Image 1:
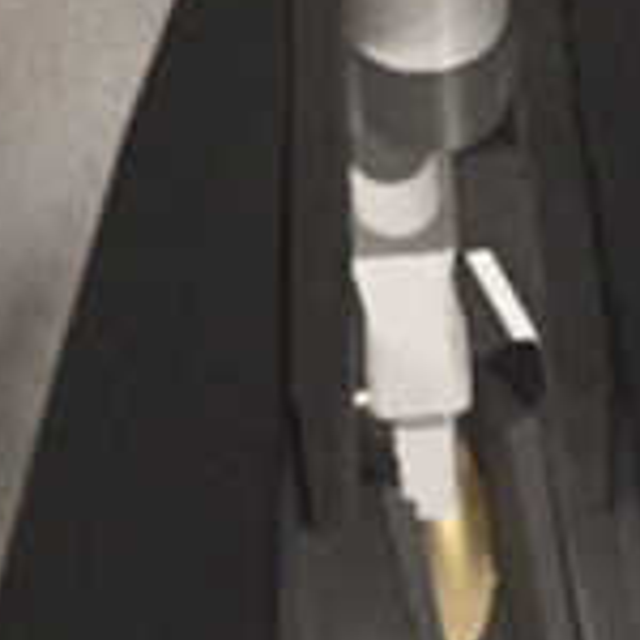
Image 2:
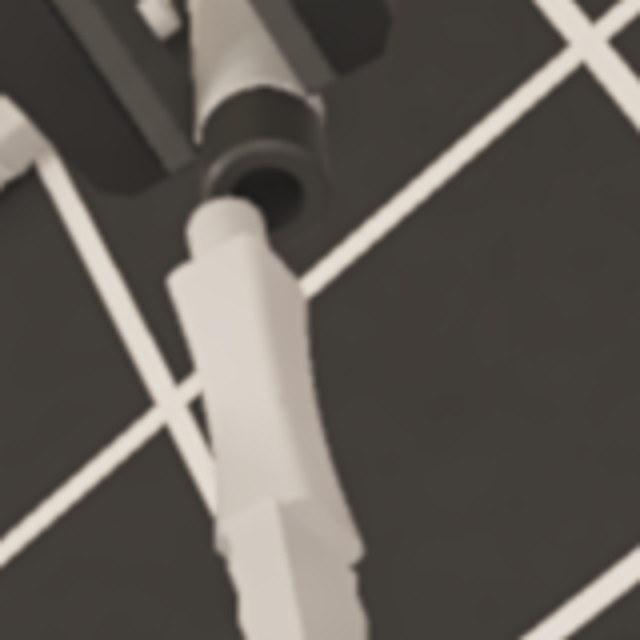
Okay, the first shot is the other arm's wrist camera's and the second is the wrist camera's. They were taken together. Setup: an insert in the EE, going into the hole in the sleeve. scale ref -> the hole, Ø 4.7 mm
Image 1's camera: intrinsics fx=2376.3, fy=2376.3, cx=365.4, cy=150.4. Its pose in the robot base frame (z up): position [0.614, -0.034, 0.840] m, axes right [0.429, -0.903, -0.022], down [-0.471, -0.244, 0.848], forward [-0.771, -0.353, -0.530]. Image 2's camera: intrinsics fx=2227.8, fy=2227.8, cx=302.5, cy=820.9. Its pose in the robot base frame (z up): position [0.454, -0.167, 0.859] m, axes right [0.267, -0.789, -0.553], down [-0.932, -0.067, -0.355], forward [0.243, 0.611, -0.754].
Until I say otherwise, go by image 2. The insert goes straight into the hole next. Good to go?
No. Swing the insert's rear end 5.3° left and 7.8° to the near side, pivoting on its tip. Move the insert 2.7 mm right. Then push it straight in.
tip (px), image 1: (390, 150)
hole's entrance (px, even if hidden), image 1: (432, 101)
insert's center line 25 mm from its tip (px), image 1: (417, 364)
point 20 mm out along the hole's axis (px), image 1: (447, 332)
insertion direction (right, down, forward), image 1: [-0.07, -0.66, -0.75]
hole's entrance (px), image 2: (267, 199)
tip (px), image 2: (224, 225)
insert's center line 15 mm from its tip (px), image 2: (262, 413)
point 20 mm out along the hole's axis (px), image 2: (287, 418)
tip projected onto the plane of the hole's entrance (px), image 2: (223, 203)
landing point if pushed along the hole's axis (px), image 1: (387, 122)
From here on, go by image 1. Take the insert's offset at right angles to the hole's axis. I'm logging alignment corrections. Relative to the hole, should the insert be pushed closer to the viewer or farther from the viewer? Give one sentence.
It should be pushed farther from the viewer.
